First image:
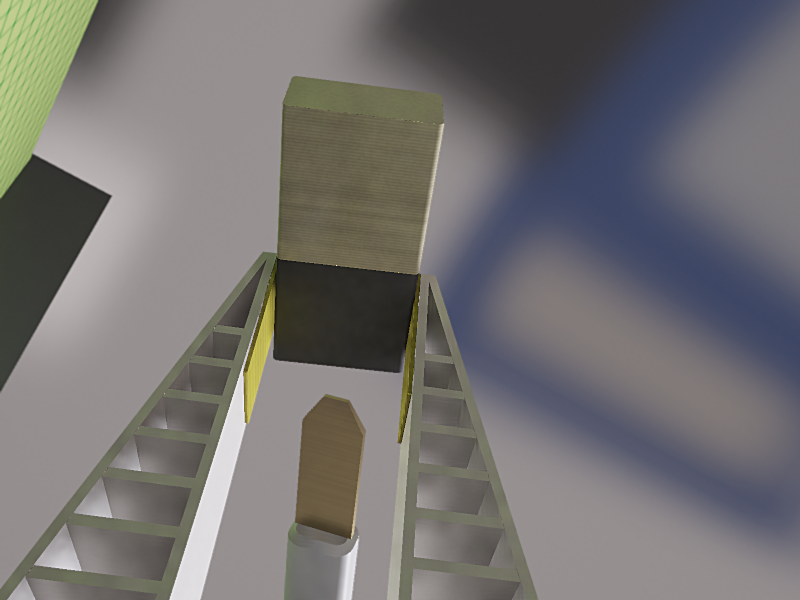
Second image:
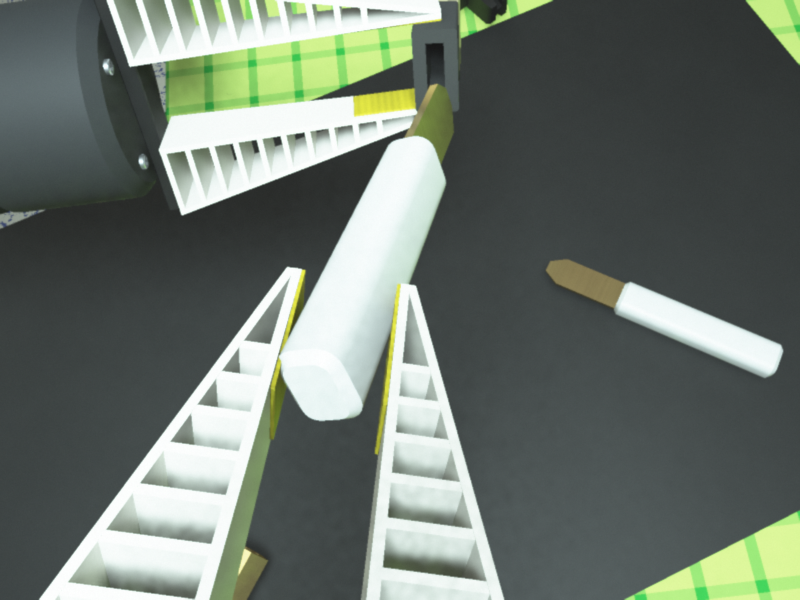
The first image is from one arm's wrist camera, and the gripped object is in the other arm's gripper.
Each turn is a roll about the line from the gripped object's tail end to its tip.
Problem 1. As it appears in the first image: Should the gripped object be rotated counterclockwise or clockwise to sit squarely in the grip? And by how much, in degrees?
Counterclockwise, 27 degrees
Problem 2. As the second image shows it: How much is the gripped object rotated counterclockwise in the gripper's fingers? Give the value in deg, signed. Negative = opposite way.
27
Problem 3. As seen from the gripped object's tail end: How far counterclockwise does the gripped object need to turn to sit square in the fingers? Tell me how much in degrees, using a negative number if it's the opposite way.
-27
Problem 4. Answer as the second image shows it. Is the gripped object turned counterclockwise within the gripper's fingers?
Yes
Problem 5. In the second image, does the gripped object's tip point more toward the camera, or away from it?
Away
